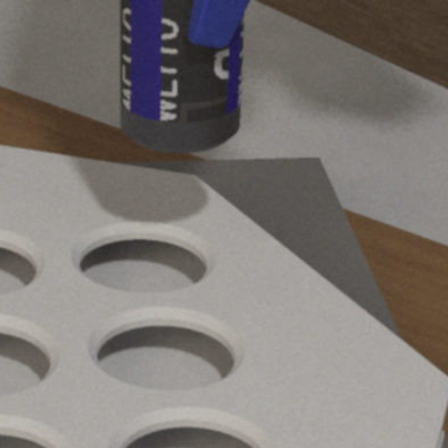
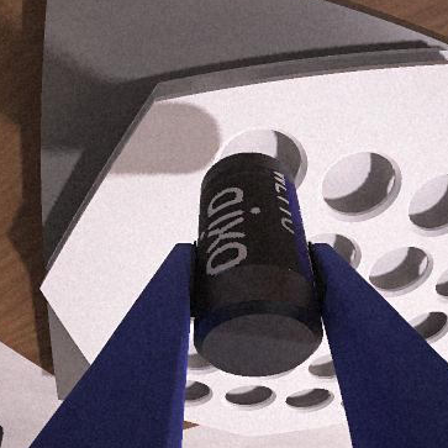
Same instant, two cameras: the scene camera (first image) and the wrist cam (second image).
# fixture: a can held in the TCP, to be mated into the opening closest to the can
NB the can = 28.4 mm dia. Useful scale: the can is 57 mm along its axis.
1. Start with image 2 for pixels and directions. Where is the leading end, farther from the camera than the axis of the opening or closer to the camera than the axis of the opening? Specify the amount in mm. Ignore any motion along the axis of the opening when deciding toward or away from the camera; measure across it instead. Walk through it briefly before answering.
Image 2: leading end at x=247, y=188, opening at x=260, y=168
Image 1: leading end at x=179, y=132, opening at x=143, y=256
Let g be the gap along the axis, d the offset away from image 2's camera, and s the offset to the right in image 2
s ≈ -5.5 mm
In image 2 it looks 5.0 mm out along the axis: 0.55 g + 0.83 d + 0.02 s = 5.0
In image 1 it looks 29.7 mm out along the axis: 0.87 g - 0.26 d - 0.41 s = 29.7
Solving: g = 27.9 mm, d = -12.3 mm
Final answer: 12.3 mm closer
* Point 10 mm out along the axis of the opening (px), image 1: x=144, y=219
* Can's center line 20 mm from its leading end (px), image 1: x=181, y=51
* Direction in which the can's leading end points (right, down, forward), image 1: [0.02, 0.84, 0.55]
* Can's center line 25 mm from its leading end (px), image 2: x=252, y=245
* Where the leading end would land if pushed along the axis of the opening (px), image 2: x=240, y=143
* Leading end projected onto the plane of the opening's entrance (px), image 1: x=174, y=235
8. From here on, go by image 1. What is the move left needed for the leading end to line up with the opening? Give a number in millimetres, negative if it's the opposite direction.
7.2
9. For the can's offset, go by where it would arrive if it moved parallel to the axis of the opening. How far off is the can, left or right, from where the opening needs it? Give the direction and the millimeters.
7.2 mm right
